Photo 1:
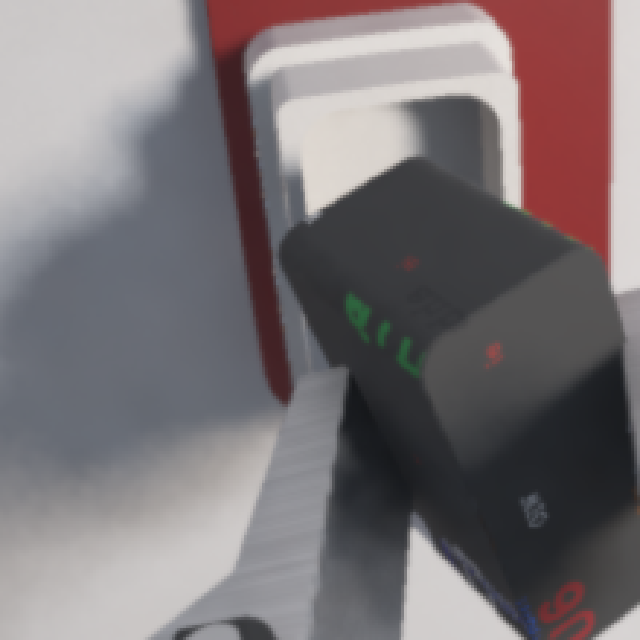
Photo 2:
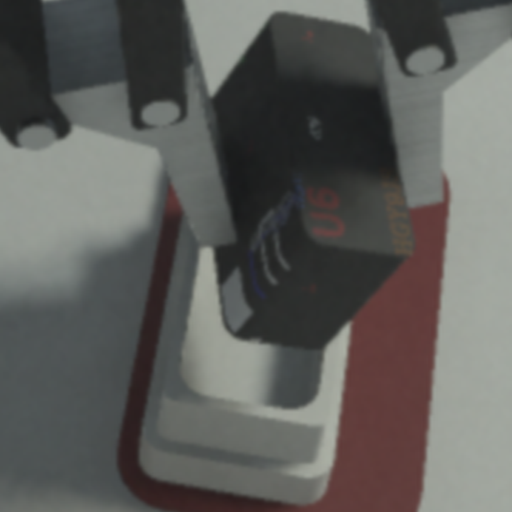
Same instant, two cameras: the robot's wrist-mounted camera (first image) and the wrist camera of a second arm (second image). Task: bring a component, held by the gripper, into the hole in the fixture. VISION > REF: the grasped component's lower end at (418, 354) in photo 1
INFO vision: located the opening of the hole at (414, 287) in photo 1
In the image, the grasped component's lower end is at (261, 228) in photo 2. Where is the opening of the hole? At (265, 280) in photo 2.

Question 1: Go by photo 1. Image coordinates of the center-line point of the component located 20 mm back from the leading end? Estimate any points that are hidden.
(541, 454)

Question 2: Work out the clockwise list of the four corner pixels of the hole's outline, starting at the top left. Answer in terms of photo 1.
(295, 116), (500, 88), (513, 430), (341, 461)

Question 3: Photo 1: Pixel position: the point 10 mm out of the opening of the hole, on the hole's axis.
(433, 337)

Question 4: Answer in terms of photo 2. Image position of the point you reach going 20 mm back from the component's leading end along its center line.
(326, 147)

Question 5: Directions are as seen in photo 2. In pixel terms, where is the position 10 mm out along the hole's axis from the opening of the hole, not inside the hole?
(272, 239)

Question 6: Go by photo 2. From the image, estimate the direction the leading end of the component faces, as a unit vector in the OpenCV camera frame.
[-0.41, 0.60, 0.69]

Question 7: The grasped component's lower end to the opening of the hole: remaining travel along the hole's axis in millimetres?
12 mm

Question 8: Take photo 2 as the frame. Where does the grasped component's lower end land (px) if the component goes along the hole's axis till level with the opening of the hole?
(251, 279)

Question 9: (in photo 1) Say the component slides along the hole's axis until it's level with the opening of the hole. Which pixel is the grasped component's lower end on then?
(395, 291)

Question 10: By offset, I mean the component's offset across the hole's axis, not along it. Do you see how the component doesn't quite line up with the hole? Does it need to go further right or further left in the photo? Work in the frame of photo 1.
It needs to go further right.

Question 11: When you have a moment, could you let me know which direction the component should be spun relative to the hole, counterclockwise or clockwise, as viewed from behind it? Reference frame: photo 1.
Clockwise

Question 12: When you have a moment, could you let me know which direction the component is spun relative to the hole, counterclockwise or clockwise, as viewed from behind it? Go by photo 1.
Counterclockwise

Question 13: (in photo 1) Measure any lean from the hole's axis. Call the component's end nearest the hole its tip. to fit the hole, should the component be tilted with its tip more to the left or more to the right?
right

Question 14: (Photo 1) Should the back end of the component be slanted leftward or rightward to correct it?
It should be slanted leftward.
